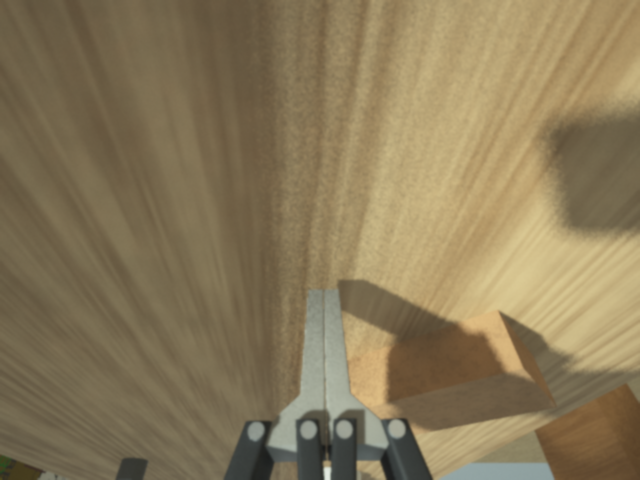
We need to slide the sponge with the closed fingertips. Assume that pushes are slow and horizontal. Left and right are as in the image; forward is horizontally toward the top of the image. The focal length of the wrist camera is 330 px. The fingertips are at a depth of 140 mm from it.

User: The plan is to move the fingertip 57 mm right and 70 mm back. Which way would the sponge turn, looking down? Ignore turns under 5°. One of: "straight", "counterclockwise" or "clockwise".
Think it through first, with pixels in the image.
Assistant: The push goes from (323, 305) to (421, 371).
In the image, it goes mostly right.
The center of mass is at (435, 385). Projected to the push's height, it's at (434, 381).
The push's line passes through the center of mass.
Pushing right, through the center of mass, slides it with almost no turn.
Answer: straight

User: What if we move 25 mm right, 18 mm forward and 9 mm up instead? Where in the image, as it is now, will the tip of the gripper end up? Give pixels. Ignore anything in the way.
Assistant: (394, 298)
